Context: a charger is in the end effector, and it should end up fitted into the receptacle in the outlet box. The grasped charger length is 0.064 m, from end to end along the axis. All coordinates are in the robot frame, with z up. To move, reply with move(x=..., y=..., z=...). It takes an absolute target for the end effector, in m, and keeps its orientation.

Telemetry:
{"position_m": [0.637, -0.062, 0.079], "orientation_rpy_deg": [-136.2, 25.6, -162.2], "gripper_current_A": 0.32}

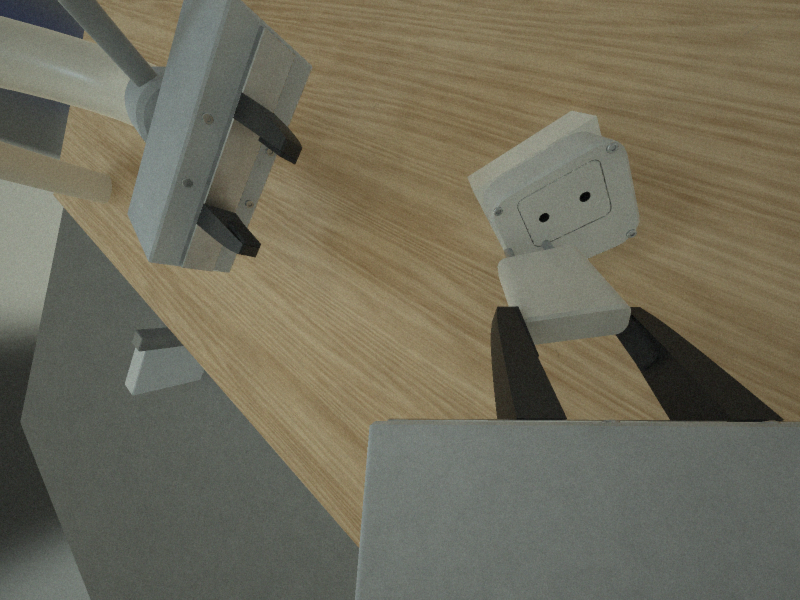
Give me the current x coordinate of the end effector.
0.637 m
